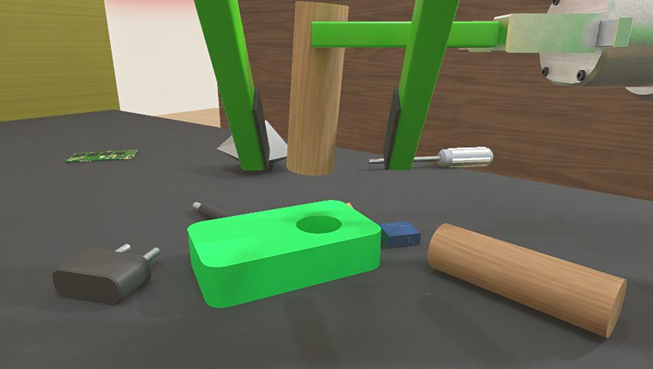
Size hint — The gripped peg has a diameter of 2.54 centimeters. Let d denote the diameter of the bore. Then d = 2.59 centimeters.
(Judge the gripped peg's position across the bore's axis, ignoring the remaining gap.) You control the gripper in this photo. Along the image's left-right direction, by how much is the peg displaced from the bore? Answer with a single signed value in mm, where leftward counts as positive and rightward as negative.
+5 mm
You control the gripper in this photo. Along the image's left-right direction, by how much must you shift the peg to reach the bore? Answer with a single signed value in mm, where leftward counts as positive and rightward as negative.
-5 mm
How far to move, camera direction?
3 mm toward the camera.
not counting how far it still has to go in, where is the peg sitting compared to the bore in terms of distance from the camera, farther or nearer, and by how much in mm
farther, 3 mm
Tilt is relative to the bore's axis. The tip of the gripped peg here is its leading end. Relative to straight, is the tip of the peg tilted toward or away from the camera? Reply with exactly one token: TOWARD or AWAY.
AWAY
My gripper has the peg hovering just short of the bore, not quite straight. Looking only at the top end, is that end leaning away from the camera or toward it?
Toward the camera.
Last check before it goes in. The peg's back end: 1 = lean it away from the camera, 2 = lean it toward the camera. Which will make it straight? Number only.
1
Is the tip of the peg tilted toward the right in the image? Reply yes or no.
no
